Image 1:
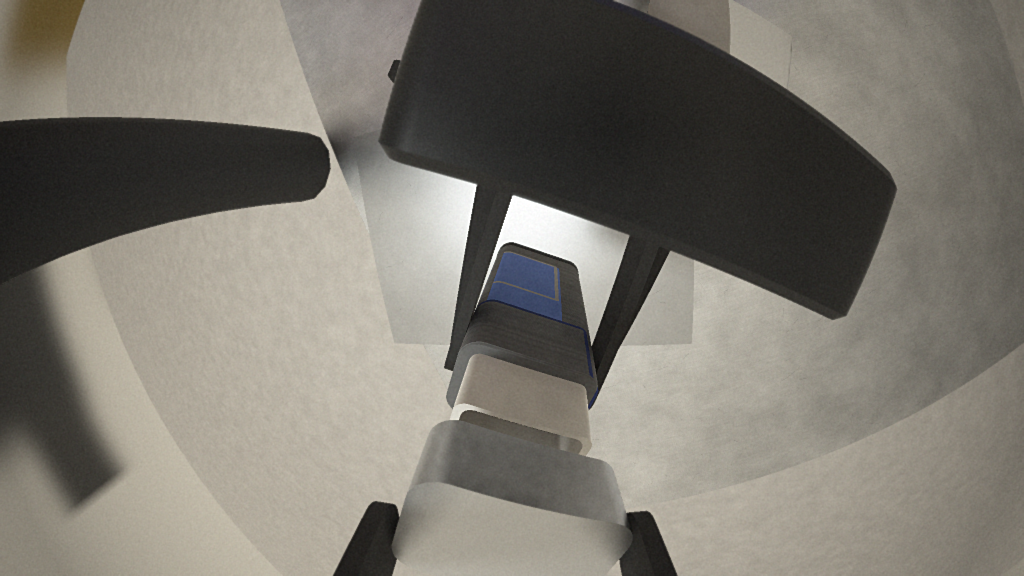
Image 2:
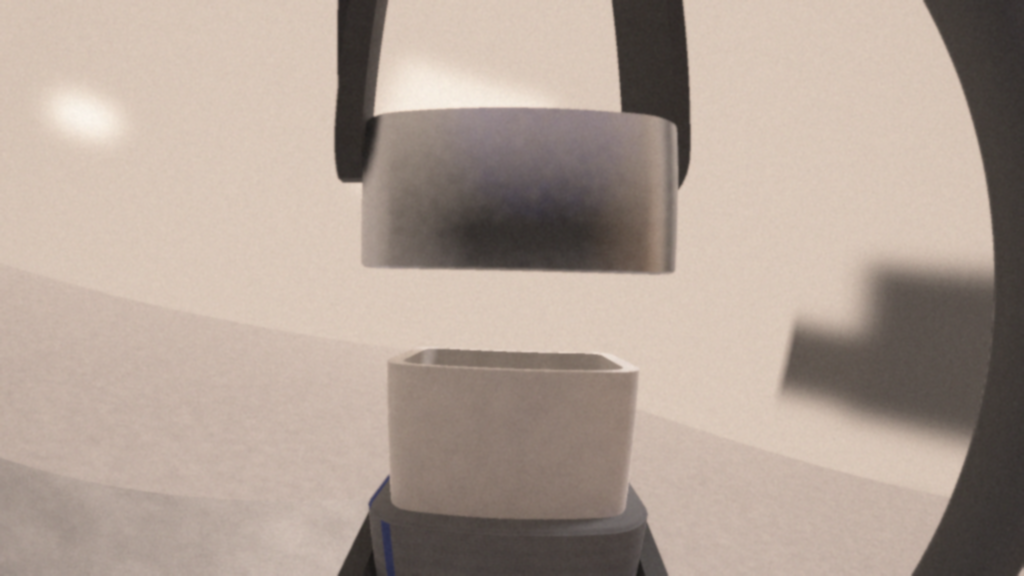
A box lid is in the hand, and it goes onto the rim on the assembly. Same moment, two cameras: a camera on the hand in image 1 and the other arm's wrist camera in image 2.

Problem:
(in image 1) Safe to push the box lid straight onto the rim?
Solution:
Not yet. Tilt the box lid's rear end 3 degrees left and 9 degrees away from the camera, pivoting on its leading end. Move the box lid 3 mm away from the camera. Then slide it straight on.

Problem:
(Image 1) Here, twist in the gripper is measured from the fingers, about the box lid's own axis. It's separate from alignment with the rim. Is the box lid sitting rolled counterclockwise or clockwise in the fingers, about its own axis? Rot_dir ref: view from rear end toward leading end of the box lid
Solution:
Clockwise

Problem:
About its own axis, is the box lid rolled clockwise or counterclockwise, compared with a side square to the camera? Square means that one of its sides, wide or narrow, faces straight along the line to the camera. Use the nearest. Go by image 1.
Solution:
Clockwise
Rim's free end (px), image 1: (513, 450)
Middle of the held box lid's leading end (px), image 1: (511, 487)
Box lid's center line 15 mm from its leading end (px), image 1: (509, 543)
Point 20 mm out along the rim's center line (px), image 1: (505, 520)
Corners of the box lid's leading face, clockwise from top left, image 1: (435, 410), (624, 464), (571, 541), (408, 499)
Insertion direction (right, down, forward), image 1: [0.09, -0.39, 0.92]
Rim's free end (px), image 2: (513, 358)
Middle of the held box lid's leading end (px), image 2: (518, 263)
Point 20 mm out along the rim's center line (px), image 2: (518, 221)
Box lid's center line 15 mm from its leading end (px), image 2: (520, 155)
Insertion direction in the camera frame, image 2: [-0.03, 1.00, -0.04]
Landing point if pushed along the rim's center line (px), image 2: (515, 361)
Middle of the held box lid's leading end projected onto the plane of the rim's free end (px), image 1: (516, 442)

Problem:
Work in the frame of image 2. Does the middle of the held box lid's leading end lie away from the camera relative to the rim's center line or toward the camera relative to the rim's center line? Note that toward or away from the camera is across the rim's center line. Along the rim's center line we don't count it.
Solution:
Toward

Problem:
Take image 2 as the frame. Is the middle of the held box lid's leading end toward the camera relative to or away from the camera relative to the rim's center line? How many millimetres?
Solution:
Toward, 3 mm
